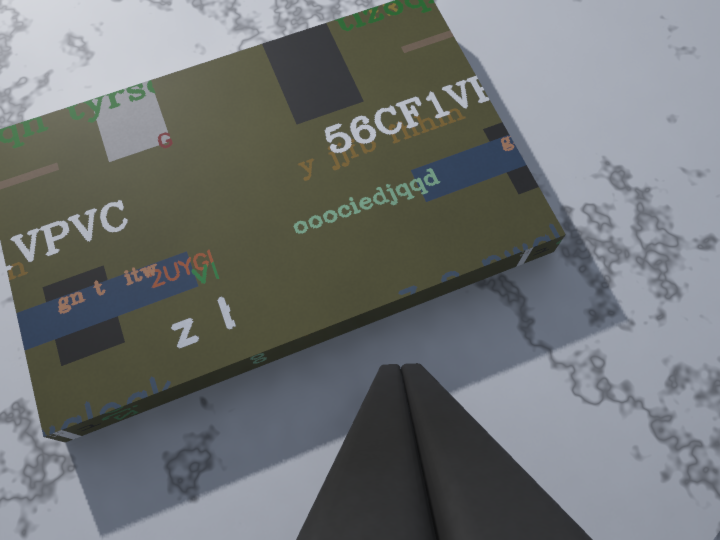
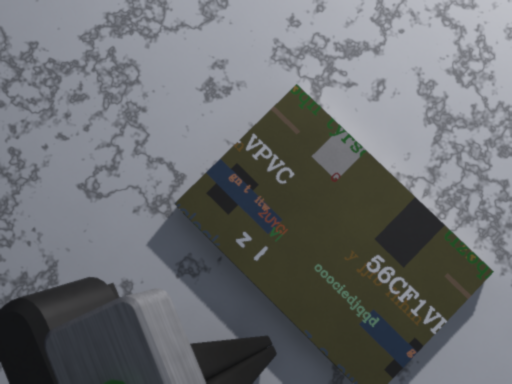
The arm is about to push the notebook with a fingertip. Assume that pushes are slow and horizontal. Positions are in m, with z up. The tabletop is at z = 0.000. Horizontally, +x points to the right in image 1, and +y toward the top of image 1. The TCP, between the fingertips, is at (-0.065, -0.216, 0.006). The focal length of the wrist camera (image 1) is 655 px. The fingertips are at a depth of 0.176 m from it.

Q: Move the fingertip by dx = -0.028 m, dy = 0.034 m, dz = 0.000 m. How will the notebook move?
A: It slides along with almost no turn.
